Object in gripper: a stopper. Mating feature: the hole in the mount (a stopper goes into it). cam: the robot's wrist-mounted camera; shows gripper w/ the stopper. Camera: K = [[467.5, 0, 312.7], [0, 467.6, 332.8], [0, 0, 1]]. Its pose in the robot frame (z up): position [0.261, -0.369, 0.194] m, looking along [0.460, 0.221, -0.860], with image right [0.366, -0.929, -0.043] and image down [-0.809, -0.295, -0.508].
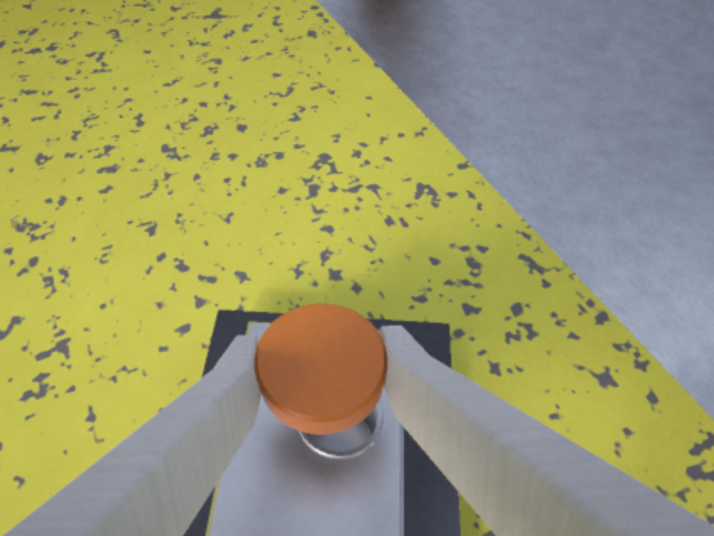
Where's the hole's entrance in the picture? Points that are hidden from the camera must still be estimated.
(339, 413)
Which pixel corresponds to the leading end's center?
(323, 400)
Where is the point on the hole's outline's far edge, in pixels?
(338, 378)
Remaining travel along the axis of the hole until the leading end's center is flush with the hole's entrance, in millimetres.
11 mm
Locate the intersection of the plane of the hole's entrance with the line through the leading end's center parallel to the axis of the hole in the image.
(324, 414)
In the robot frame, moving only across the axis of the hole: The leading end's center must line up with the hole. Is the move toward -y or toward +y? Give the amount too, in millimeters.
-y, 4 mm
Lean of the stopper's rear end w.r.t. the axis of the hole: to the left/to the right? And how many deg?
0°
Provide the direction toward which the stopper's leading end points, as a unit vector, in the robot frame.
[0.00, 0.00, -1.00]
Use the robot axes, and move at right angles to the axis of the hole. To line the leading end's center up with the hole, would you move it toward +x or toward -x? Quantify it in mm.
+x, 2 mm
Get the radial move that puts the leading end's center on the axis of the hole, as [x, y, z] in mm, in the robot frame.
[1.8, -4.2, 0.0]
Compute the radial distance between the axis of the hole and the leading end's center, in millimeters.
5 mm
